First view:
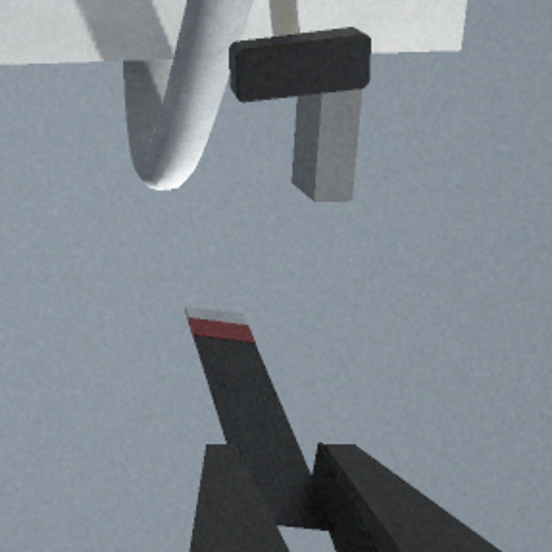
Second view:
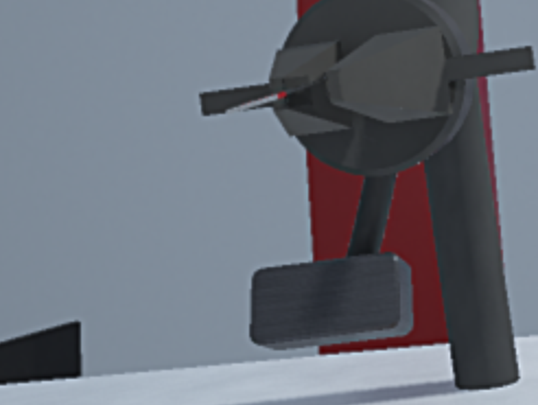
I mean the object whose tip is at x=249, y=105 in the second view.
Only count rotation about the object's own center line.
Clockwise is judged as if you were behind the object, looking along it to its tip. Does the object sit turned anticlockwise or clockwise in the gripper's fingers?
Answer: Clockwise
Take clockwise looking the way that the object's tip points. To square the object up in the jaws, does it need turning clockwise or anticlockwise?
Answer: Anticlockwise
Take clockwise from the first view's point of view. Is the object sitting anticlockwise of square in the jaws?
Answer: No
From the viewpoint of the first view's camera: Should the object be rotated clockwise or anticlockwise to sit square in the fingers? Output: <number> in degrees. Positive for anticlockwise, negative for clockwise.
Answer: 9
